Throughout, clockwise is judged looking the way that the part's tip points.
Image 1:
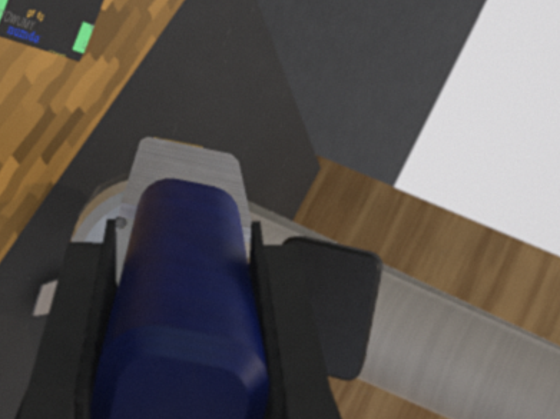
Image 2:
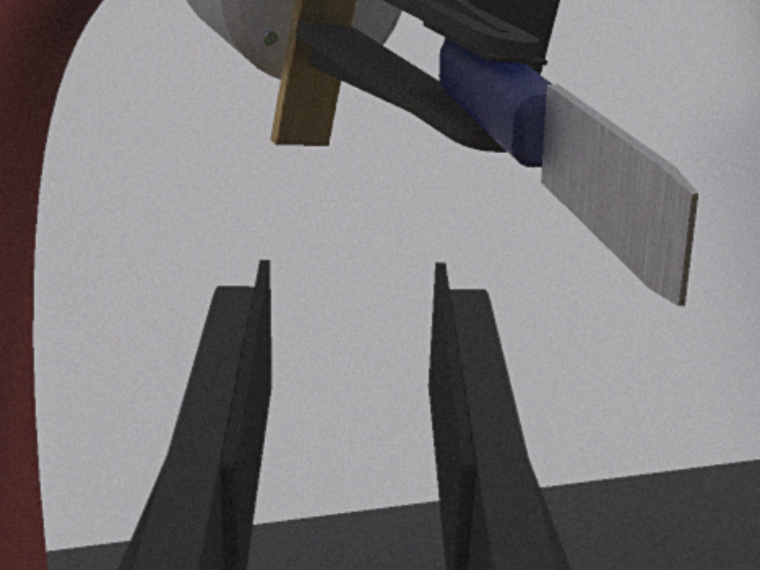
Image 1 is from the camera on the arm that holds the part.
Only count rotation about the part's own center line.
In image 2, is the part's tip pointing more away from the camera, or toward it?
toward

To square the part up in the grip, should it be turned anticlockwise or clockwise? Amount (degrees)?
anticlockwise, 11°
